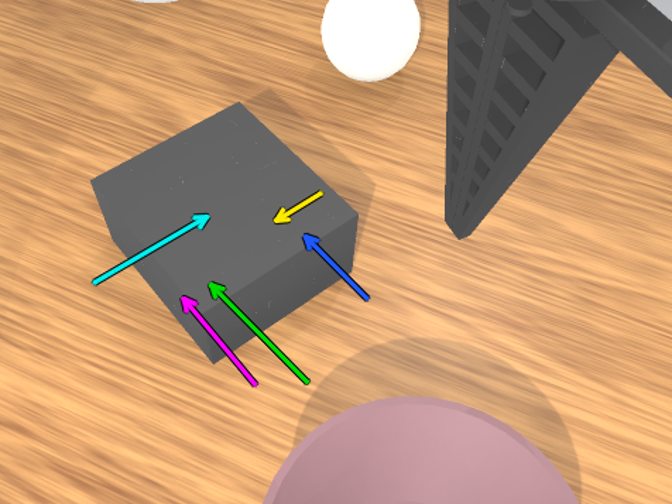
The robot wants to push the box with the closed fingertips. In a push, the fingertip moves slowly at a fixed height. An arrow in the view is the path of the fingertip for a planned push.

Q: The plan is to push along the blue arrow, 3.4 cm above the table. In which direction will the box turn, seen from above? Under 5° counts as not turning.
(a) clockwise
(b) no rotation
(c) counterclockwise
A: c
